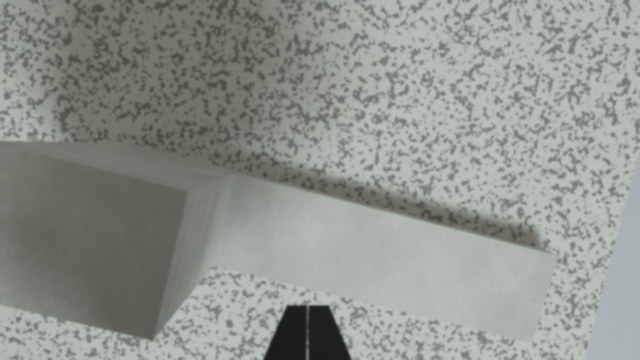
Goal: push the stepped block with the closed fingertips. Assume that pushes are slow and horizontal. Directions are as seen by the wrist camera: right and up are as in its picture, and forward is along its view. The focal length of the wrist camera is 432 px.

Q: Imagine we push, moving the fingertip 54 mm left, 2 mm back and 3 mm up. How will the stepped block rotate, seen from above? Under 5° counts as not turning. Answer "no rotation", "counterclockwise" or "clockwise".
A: clockwise

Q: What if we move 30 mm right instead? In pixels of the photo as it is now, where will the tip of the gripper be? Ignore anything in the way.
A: (422, 314)

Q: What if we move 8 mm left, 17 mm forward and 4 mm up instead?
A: (283, 285)

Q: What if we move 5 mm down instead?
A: (306, 332)

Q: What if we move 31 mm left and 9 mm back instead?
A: (178, 326)

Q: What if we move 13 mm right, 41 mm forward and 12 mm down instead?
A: (348, 313)

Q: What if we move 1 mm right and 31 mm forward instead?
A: (313, 285)
